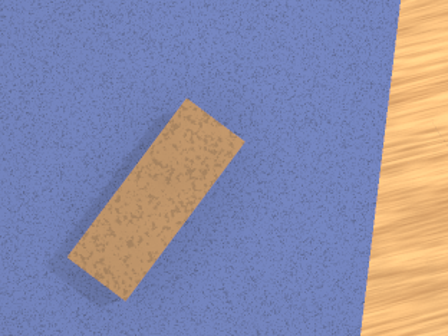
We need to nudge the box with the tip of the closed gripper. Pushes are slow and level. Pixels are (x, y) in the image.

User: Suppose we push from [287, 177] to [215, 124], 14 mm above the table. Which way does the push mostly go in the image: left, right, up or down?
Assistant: left

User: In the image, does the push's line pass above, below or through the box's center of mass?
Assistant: Above it

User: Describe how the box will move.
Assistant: It slides, and turns counterclockwise by about 25° (seen from above).
